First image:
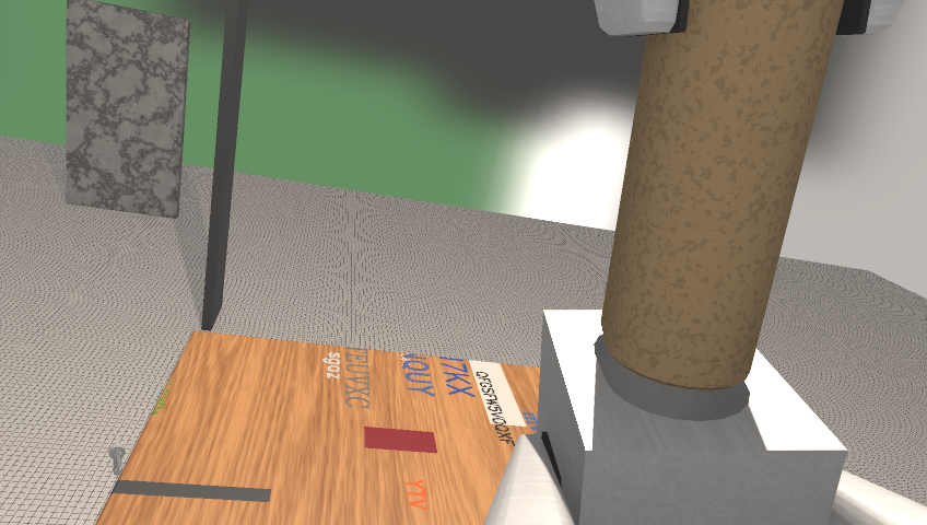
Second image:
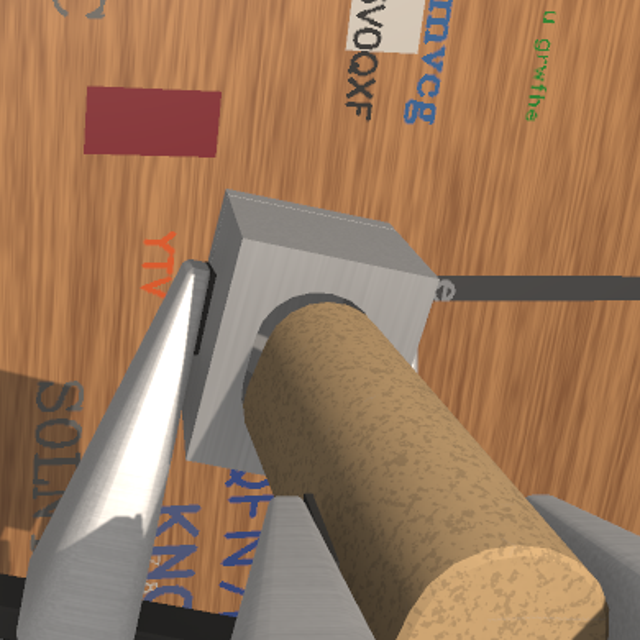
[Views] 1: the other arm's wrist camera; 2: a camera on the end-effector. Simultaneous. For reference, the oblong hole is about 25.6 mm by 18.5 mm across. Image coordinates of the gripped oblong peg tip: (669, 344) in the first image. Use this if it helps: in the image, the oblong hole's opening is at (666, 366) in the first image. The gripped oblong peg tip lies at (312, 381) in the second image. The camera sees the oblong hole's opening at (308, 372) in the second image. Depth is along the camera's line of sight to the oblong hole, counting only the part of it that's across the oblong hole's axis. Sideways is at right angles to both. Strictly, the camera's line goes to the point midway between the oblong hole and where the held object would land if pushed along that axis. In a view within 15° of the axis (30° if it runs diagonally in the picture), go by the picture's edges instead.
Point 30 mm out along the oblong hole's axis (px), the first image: (696, 151)
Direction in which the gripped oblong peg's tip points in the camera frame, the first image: [-0.07, 0.94, 0.33]
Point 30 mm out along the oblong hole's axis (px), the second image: (349, 475)
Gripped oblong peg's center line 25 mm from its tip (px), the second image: (362, 465)
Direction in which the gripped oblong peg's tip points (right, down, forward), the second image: [-0.07, -0.27, 0.96]
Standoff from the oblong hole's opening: 3 mm
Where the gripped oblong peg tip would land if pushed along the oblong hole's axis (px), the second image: (309, 371)
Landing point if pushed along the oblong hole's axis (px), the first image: (666, 366)
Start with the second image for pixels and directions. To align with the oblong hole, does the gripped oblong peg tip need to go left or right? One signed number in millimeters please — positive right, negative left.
0
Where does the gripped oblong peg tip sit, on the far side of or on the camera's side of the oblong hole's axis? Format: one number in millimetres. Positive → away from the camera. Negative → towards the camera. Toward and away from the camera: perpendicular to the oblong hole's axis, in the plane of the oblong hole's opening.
0
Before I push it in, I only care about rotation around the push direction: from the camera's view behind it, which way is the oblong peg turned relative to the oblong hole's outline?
Clockwise
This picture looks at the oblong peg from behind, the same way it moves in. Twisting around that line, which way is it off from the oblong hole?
Clockwise.
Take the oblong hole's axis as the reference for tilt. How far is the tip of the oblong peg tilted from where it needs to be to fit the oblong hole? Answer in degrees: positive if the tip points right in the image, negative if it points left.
-4°
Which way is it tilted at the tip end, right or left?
left
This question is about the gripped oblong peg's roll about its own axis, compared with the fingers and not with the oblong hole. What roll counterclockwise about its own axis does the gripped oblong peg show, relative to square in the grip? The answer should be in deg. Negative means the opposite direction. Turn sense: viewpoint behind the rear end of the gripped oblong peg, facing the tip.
-20
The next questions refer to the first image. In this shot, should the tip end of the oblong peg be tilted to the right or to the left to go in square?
It should be tilted to the right.
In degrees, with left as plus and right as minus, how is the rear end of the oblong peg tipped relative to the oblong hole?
-3°
